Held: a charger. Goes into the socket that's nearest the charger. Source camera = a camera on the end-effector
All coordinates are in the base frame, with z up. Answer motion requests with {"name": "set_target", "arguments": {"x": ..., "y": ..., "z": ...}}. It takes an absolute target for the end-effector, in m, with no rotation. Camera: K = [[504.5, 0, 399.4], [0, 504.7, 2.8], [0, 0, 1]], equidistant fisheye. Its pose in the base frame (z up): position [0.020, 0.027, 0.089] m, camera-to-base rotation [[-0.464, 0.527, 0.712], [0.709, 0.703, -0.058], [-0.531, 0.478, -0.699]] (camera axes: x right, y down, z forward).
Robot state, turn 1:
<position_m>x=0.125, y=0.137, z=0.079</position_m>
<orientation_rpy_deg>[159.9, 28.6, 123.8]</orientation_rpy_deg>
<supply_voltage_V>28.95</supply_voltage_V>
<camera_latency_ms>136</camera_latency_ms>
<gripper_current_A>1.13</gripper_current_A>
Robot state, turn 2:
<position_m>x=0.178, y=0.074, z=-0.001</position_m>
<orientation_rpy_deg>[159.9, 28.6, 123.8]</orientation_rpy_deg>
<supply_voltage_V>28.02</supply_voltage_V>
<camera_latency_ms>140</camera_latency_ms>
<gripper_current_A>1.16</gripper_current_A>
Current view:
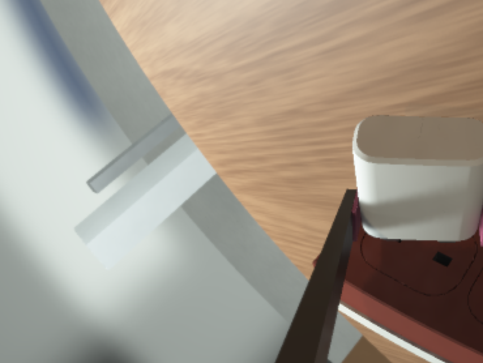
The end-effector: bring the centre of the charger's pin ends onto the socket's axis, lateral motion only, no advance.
{"name": "set_target", "arguments": {"x": 0.178, "y": 0.074, "z": -0.001}}
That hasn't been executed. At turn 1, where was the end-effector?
x=0.125, y=0.137, z=0.079
